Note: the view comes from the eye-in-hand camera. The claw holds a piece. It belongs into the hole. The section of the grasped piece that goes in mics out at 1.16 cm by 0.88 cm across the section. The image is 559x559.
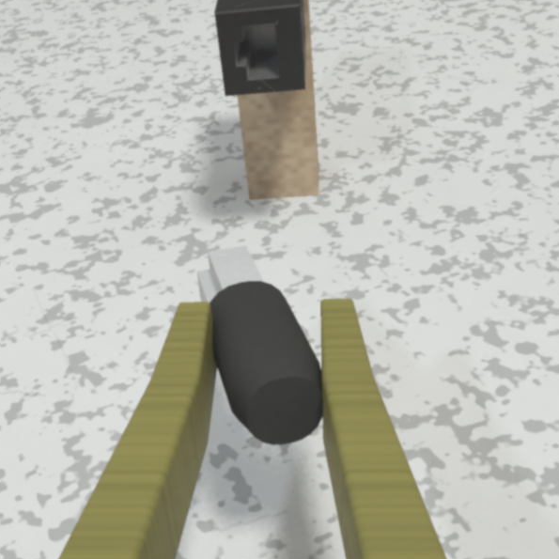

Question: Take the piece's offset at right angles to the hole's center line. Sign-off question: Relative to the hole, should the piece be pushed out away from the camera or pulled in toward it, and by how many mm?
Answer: In toward the camera, 16 mm
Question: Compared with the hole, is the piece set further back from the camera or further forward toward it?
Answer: Further back
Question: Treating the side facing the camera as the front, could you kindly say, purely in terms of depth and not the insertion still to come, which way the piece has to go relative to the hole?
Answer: Toward the front
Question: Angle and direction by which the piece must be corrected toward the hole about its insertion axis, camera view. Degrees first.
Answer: 2° counterclockwise
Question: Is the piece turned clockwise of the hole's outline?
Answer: Yes.
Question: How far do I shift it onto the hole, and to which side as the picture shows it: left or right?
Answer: 1 mm to the right
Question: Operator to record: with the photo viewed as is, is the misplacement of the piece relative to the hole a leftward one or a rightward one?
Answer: Leftward
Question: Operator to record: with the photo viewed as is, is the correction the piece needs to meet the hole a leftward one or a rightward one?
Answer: Rightward
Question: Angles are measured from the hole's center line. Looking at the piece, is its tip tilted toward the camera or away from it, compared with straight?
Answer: away
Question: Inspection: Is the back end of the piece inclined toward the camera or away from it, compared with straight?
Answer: The back end is inclined 11° toward the camera.
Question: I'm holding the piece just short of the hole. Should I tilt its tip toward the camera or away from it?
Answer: Toward the camera.
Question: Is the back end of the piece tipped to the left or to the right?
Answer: right
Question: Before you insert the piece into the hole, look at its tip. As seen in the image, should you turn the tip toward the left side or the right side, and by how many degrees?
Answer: The right side, 13 degrees
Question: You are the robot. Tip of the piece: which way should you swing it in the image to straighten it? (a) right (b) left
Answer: a
